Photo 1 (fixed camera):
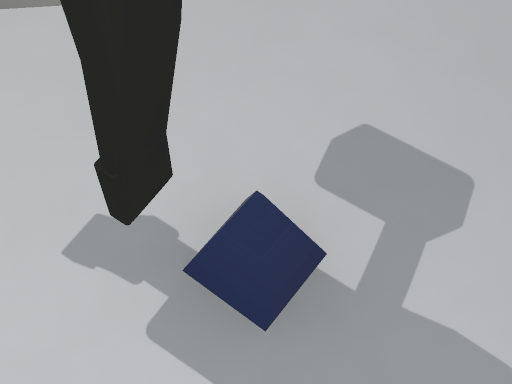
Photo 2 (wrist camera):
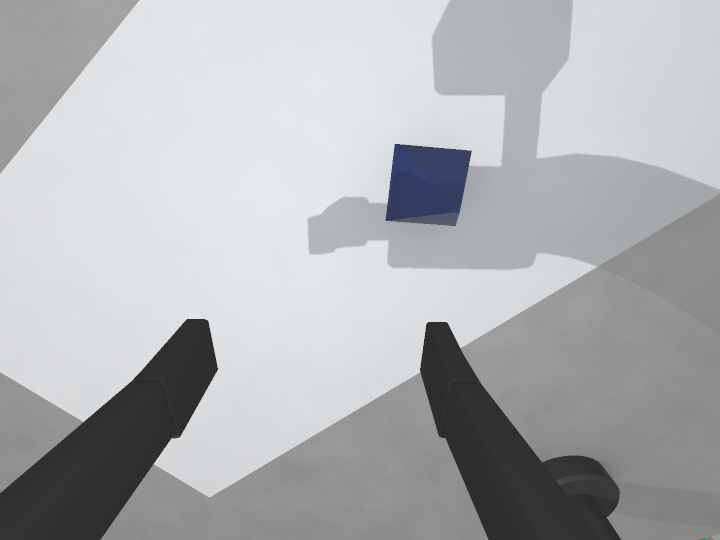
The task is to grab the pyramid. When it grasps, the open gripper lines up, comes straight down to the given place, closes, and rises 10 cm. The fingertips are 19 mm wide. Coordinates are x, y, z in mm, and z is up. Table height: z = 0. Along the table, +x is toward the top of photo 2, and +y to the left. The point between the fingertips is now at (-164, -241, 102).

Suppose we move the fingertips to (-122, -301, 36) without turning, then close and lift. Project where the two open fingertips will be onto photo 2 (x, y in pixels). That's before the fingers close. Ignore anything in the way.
(374, 192) and (520, 196)

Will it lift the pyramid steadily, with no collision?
Yes

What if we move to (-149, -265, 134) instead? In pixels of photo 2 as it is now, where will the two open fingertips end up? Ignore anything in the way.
(247, 378) and (550, 379)

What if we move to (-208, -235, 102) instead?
(221, 434) and (400, 434)

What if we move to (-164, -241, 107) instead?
(207, 355) and (425, 357)

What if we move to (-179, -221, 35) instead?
(230, 294) and (361, 296)
